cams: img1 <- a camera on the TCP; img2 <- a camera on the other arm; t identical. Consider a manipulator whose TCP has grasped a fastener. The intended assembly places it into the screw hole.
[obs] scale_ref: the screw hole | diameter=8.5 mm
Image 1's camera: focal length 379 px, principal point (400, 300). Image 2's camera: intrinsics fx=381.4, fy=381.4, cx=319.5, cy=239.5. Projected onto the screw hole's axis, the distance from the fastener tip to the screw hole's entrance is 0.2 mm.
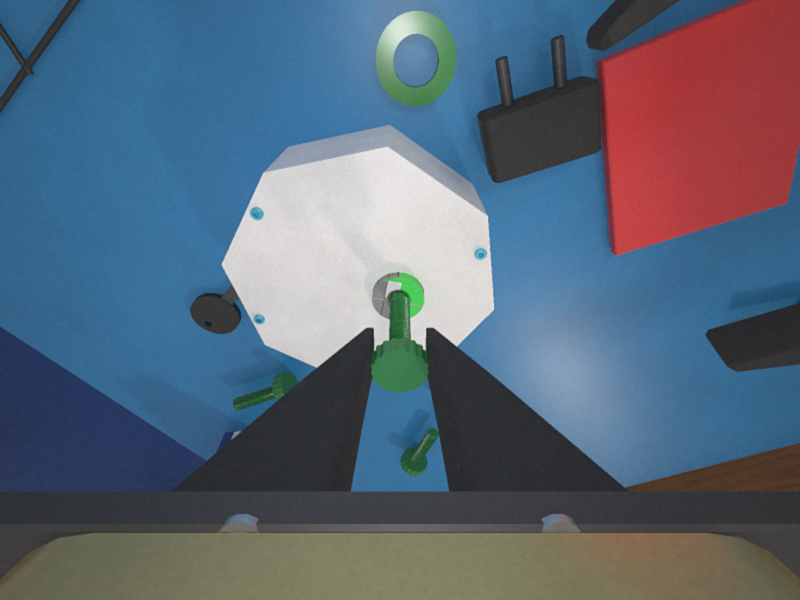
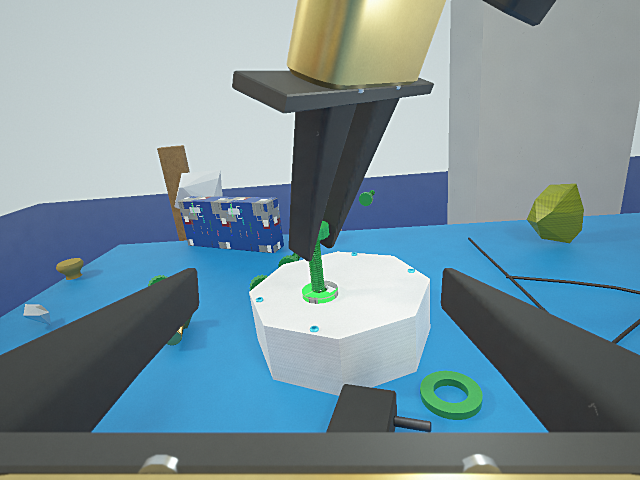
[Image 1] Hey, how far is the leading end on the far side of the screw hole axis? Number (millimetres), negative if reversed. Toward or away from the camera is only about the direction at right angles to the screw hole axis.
0.5
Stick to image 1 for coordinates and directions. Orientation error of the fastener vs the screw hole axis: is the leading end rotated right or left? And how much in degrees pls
0°
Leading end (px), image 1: (399, 301)
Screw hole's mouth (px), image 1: (398, 300)
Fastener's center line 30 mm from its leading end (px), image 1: (399, 352)
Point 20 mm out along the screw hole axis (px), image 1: (398, 332)
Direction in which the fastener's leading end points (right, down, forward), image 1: [0.00, -0.58, 0.81]
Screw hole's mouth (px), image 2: (319, 288)
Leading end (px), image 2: (318, 288)
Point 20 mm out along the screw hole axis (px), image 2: (316, 257)
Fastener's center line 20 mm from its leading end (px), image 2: (314, 257)
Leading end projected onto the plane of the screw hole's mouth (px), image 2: (318, 289)
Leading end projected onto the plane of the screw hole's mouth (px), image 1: (399, 301)
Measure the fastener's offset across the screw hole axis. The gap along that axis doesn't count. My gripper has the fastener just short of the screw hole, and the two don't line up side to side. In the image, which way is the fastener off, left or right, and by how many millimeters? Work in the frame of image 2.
Left, 0.8 mm
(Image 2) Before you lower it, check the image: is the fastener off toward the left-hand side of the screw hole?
Yes
